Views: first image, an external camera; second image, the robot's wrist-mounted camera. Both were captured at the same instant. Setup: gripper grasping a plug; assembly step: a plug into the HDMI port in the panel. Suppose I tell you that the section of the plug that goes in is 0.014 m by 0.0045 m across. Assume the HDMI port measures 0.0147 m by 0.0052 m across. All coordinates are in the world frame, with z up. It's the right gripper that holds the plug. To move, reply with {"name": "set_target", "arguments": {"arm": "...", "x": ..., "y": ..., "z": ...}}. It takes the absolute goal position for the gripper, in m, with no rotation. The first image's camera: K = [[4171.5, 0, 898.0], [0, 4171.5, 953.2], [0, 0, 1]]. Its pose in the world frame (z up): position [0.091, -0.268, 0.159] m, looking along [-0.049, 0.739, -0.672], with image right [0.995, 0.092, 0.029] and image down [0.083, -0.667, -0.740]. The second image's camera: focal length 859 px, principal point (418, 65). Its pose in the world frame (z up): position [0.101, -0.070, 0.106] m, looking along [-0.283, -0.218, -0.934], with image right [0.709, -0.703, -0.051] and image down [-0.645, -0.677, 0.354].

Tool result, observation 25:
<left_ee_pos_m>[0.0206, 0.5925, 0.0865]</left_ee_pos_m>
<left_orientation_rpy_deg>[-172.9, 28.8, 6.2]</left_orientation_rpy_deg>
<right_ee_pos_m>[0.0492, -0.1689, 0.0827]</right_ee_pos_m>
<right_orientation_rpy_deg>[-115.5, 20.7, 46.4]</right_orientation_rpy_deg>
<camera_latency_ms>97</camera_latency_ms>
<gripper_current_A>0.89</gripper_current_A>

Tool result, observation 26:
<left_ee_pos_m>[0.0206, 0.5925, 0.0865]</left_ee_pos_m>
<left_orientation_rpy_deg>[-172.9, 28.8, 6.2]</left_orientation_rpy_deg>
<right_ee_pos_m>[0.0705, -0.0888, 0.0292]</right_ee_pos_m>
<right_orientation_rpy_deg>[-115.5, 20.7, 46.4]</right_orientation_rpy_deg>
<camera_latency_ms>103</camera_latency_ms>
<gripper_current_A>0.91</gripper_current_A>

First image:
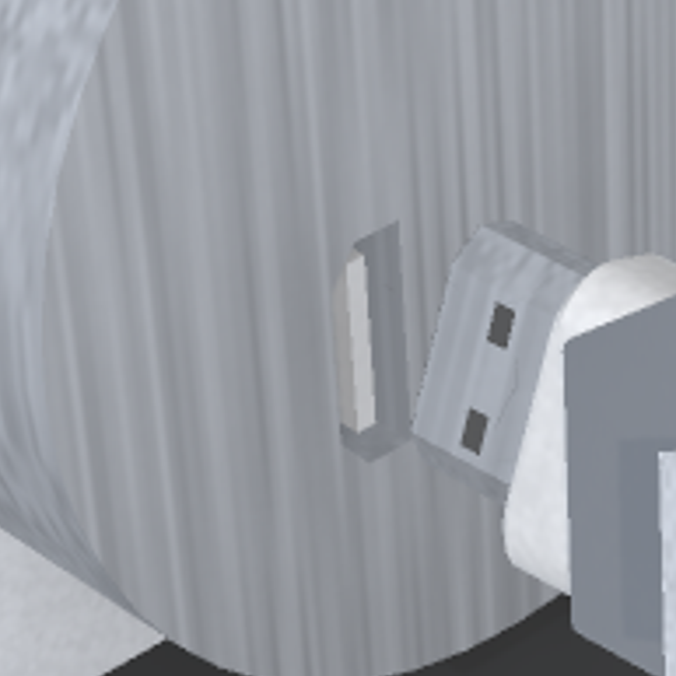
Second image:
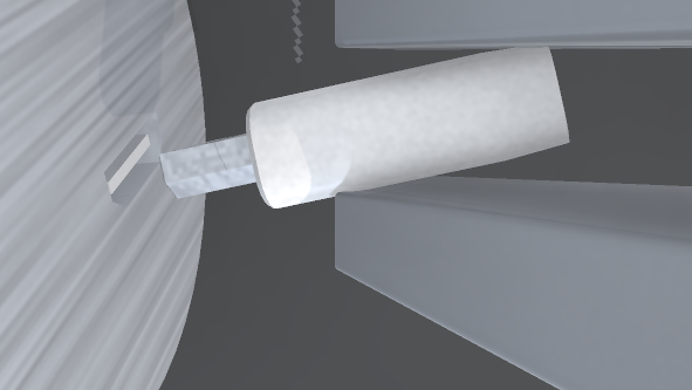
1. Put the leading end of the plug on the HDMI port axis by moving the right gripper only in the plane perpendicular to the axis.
{"name": "set_target", "arguments": {"arm": "right", "x": 0.0704, "y": -0.0890, "z": 0.0256}}
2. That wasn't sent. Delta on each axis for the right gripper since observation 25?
[0.0213, 0.0801, -0.0535]
